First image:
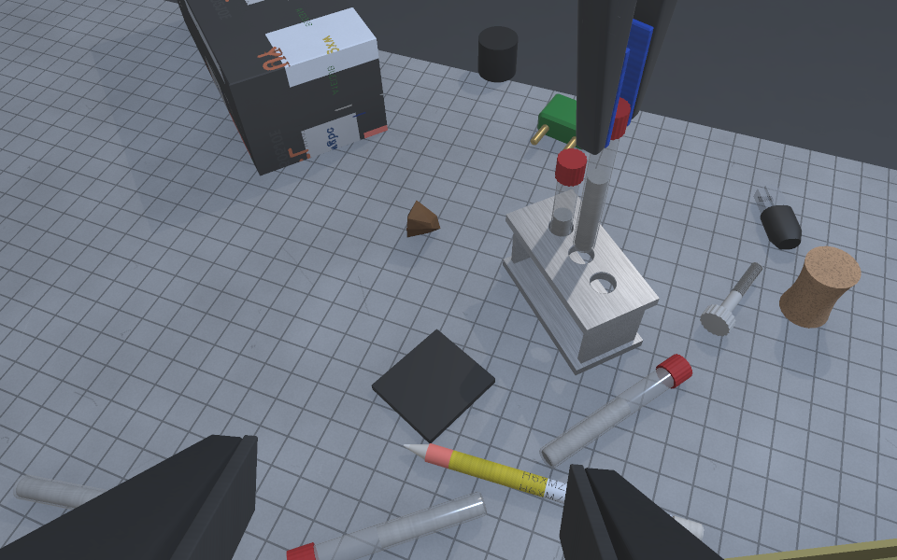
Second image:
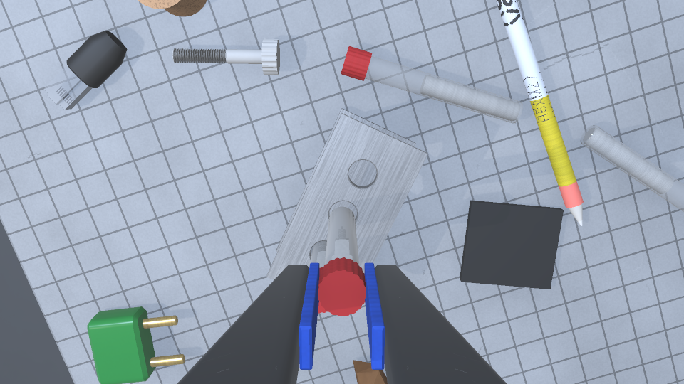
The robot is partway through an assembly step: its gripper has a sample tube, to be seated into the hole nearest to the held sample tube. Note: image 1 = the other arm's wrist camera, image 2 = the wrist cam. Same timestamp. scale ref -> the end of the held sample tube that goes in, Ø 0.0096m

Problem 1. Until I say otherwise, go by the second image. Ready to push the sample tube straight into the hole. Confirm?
Yes. It's lined up and straight, so guide it straight in.
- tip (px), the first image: [583, 245]
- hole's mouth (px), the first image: [581, 253]
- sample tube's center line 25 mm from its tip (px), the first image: [591, 206]
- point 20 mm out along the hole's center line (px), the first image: [587, 224]
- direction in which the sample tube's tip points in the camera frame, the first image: [0.02, 0.60, 0.80]
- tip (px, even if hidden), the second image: [342, 218]
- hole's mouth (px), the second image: [343, 215]
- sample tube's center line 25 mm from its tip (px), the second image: [342, 236]
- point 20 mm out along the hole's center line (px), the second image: [343, 228]
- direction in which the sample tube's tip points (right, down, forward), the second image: [0.00, -0.19, 0.98]
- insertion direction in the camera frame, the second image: [0.00, -0.19, 0.98]
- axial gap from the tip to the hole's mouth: 5.5 mm
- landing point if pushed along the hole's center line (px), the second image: [341, 215]
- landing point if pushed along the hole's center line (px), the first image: [581, 253]

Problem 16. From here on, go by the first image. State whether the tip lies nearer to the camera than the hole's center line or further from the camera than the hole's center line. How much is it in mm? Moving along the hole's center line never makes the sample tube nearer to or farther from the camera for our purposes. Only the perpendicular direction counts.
0.5 mm further
